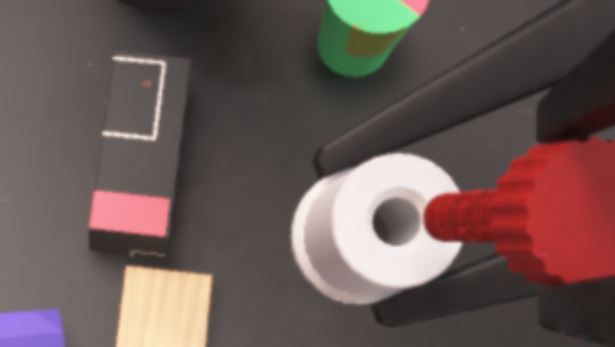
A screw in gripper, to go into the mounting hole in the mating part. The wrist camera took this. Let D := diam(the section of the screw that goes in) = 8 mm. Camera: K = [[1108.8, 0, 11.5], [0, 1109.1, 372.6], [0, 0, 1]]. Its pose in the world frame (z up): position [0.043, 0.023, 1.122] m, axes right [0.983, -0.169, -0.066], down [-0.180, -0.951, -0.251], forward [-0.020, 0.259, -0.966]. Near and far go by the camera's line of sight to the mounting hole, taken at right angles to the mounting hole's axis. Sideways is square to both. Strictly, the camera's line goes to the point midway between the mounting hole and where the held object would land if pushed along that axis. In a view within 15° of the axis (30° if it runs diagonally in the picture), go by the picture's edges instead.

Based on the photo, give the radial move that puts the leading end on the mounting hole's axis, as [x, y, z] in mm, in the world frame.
[-1.3, 1.8, 0.5]
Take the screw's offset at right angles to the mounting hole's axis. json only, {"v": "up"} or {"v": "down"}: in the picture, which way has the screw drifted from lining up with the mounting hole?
{"v": "down"}
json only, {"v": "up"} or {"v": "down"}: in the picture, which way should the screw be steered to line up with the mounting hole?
{"v": "up"}
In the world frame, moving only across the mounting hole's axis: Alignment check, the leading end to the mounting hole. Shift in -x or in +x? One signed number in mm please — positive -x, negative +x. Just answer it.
1
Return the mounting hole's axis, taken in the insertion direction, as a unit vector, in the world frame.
[-0.02, 0.26, -0.97]
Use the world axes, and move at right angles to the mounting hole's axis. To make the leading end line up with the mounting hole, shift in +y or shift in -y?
+y
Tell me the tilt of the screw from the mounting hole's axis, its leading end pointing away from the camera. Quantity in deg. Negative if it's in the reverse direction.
-8
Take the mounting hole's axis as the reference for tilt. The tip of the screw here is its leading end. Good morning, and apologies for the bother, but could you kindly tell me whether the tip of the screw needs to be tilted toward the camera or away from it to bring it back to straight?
Away
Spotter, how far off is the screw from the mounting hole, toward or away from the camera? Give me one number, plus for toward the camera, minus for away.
-1 mm
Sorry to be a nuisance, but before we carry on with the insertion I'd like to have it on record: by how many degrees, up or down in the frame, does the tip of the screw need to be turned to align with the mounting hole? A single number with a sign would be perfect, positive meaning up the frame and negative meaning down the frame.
-10°
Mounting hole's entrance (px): [399, 220]
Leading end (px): [444, 217]
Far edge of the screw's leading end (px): [465, 209]
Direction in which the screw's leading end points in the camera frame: [-0.18, -0.12, 0.98]
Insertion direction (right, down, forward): [0.00, 0.00, 1.00]
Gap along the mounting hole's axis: 16 mm
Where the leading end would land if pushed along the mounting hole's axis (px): [408, 230]
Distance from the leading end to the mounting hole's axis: 2 mm
